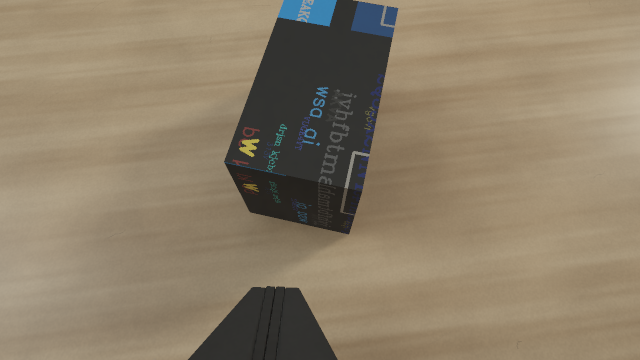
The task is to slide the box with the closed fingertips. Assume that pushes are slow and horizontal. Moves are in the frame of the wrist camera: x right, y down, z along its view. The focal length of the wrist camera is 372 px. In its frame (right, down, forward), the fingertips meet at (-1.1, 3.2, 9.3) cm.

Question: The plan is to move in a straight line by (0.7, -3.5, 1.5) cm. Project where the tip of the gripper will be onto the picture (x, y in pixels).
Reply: (305, 167)

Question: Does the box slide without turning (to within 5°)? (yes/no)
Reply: yes
